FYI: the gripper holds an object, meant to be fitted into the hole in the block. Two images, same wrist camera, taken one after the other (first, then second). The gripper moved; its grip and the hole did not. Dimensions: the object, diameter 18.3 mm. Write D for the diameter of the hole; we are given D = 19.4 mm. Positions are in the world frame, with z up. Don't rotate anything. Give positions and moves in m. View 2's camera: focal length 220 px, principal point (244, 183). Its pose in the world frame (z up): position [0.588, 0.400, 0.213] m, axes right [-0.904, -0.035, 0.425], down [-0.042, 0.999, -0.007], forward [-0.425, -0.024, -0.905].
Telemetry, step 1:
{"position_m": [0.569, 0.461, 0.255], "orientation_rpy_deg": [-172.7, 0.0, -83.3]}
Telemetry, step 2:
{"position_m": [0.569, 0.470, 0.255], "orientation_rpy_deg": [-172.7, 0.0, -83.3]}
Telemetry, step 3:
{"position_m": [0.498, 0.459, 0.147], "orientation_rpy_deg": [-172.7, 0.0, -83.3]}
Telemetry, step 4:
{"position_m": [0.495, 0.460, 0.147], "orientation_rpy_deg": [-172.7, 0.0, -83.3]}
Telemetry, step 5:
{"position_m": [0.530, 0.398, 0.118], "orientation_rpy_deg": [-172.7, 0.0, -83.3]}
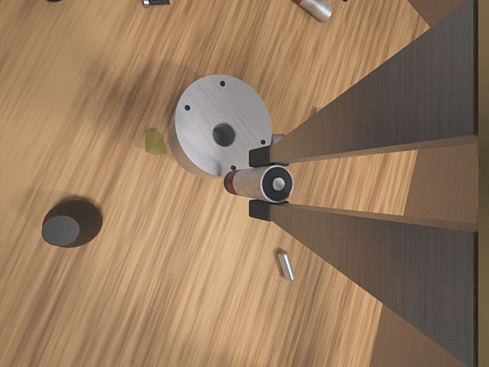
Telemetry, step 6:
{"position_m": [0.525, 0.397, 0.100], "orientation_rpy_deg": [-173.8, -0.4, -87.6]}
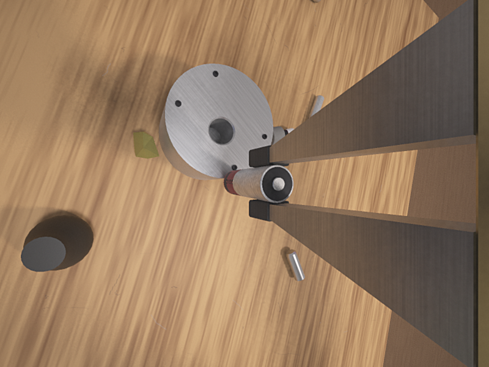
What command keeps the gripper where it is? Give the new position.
[0.525, 0.397, 0.100]

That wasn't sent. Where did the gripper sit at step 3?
[0.498, 0.459, 0.147]
